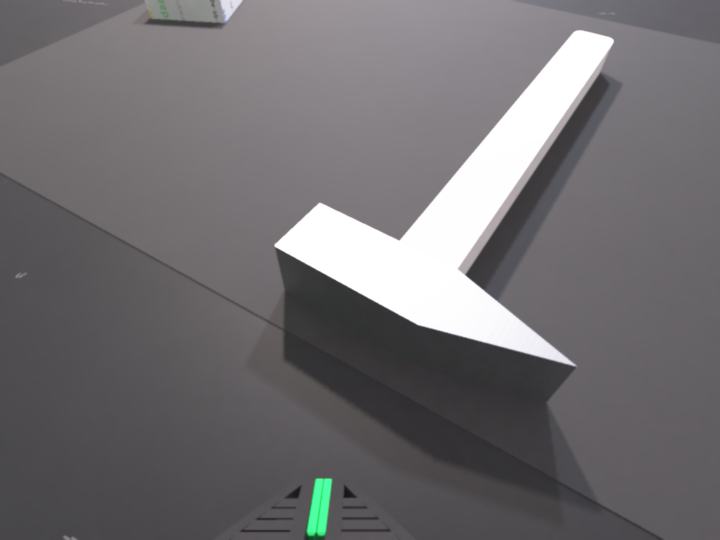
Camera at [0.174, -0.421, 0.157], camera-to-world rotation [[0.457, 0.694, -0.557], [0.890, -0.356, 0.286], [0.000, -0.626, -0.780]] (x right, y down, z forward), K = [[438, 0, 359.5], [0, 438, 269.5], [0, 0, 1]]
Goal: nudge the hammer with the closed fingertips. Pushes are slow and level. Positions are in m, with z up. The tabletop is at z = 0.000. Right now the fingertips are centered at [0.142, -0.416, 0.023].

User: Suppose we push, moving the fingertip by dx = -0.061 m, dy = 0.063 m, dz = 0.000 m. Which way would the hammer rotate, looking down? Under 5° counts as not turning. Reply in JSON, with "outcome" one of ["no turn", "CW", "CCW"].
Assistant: {"outcome": "no turn"}

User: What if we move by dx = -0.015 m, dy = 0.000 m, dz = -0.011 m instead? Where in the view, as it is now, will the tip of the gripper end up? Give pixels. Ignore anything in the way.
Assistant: [307, 448]

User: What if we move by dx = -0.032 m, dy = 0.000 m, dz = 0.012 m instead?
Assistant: [278, 374]
